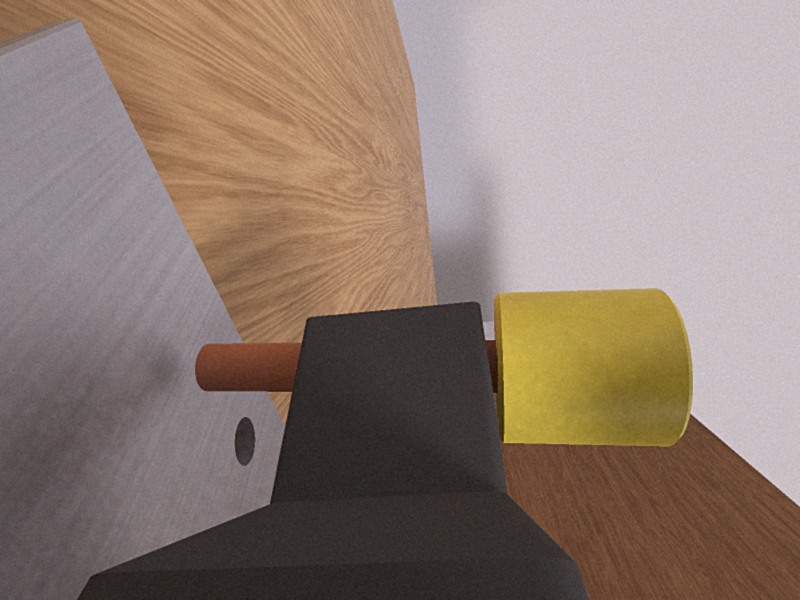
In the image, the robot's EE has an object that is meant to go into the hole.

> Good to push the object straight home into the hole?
No. Swing the object's rear end 4.5° up in the image and 2.5° farther from the camera, pivoting on its tip. Move the object 10.8 mm down in the image and 18.5 mm farther from the camera. Then slide it straight in.
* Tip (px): (208, 367)
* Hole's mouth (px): (245, 441)
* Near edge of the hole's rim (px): (234, 443)
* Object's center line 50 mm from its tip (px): (619, 365)
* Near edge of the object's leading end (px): (195, 366)
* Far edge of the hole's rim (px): (255, 438)
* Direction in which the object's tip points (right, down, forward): [-0.99, 0.03, 0.17]
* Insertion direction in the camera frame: [-0.99, 0.10, 0.11]
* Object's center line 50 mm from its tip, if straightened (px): (610, 333)
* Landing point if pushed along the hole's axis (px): (182, 369)
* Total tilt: 5.1°
